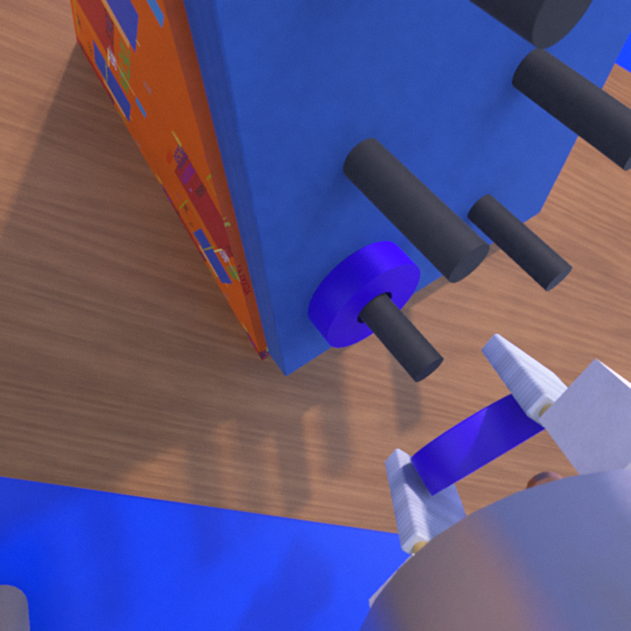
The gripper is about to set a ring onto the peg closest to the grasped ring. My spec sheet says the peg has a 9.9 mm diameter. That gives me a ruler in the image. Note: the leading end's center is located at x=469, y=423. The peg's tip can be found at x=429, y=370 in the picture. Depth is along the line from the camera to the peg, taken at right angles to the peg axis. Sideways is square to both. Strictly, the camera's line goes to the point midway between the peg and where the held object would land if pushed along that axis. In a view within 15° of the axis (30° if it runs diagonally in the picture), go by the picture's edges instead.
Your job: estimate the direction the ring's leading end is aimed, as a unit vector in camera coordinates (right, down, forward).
[-0.48, -0.80, 0.35]
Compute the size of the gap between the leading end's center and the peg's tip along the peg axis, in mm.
18.0 mm
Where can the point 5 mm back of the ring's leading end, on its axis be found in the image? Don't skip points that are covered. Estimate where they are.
x=481, y=442
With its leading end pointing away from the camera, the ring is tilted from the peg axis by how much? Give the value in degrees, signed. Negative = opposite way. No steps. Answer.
-1.9
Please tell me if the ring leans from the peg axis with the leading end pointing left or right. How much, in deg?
Right, 8.0°
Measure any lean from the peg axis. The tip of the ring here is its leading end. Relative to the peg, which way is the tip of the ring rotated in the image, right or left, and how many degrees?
Right, 8.0 degrees
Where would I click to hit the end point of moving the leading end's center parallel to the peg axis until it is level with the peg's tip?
x=420, y=367
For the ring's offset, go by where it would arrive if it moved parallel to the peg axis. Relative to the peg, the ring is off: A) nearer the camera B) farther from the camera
A
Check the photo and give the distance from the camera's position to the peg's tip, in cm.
14.9 cm
